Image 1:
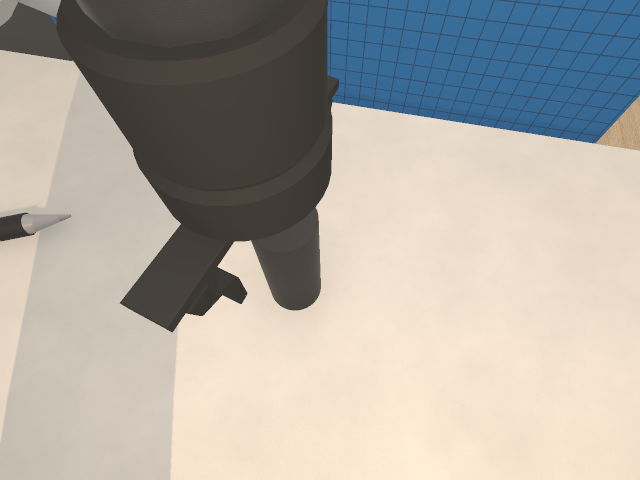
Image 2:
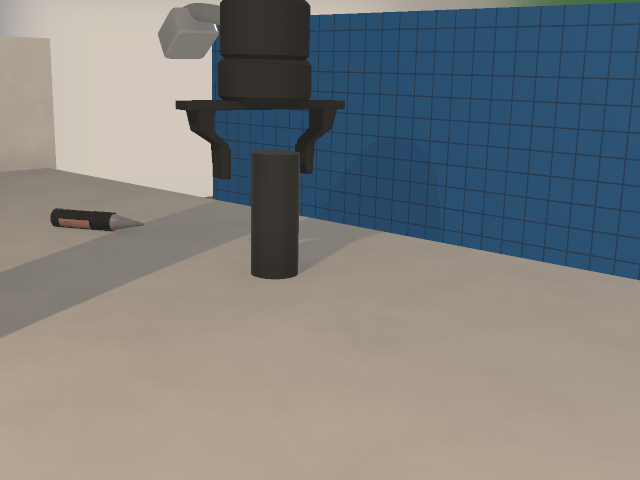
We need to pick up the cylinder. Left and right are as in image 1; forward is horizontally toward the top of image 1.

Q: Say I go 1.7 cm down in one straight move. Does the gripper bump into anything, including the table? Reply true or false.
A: false
